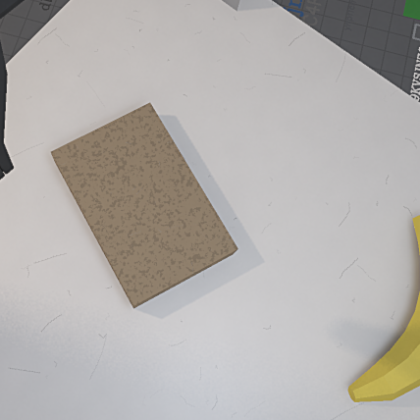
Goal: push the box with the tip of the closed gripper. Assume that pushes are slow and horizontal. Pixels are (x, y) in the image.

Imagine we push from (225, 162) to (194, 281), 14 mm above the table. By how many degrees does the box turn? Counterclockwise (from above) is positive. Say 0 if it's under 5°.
-26

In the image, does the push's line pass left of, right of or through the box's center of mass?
Right of it

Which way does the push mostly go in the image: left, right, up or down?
down
